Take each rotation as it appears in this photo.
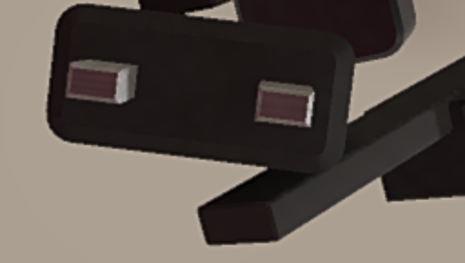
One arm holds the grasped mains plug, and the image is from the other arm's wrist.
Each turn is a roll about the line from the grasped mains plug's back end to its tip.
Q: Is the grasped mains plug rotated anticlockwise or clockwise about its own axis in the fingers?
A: clockwise
